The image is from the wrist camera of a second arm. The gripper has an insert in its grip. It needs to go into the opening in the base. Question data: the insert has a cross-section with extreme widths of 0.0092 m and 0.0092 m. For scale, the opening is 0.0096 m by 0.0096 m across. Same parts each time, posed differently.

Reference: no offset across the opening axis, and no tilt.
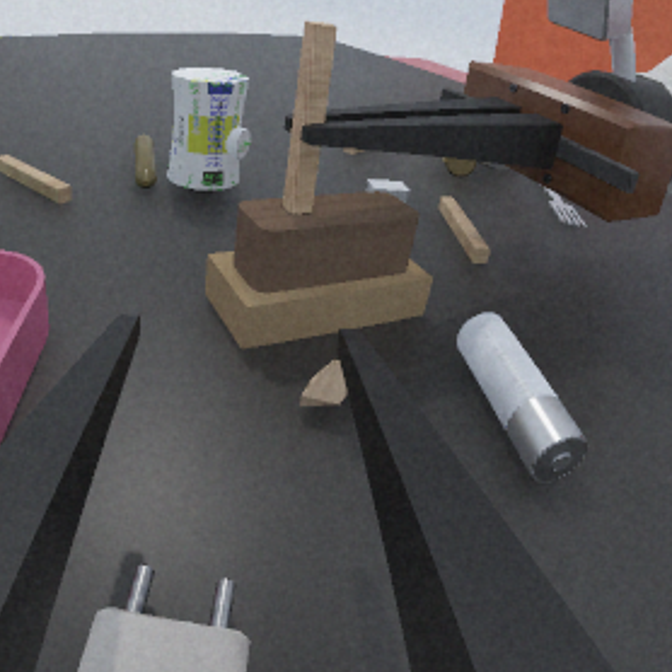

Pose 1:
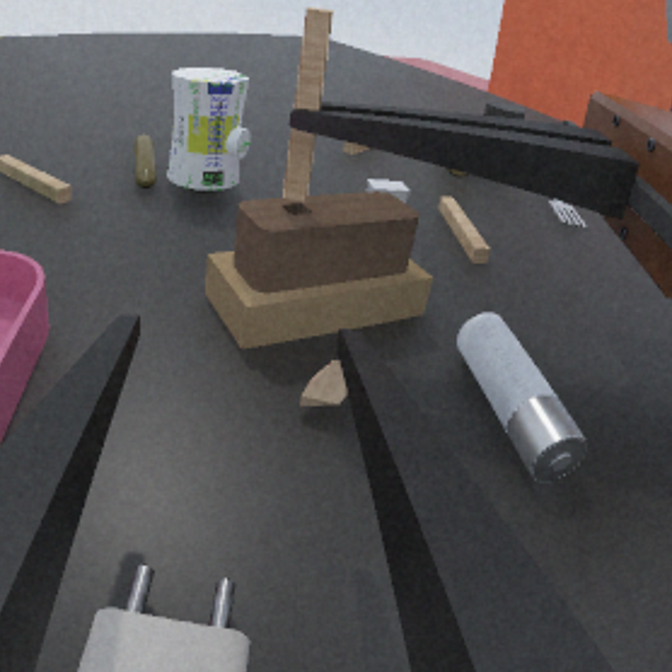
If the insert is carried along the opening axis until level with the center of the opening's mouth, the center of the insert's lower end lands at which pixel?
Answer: (293, 207)

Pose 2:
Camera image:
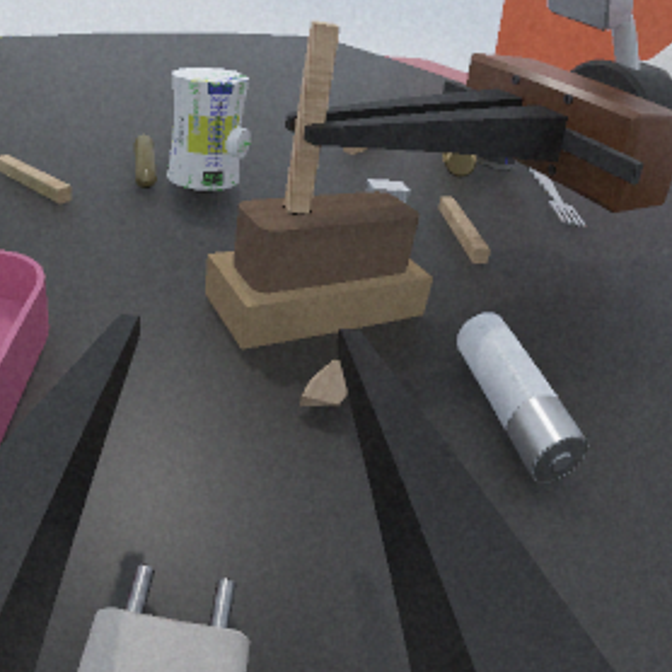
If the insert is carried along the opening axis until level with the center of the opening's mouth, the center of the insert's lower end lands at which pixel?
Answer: (296, 208)

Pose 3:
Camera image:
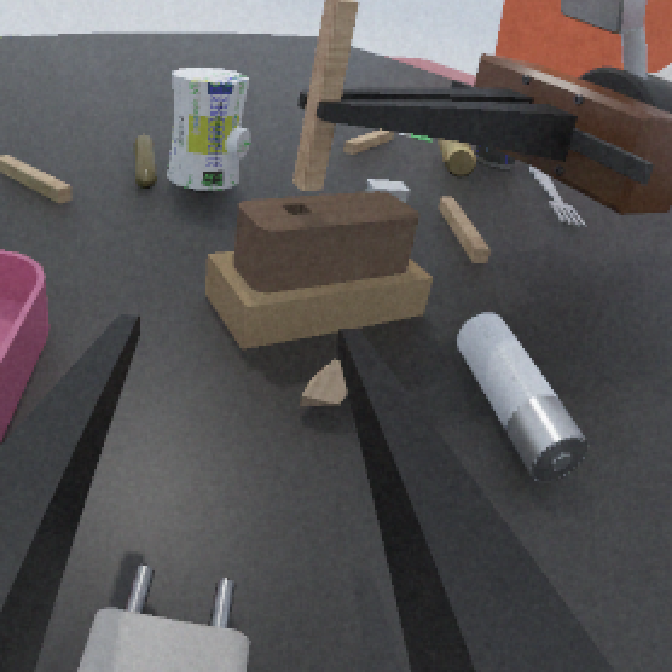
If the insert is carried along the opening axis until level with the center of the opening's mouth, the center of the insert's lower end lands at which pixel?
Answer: (303, 209)
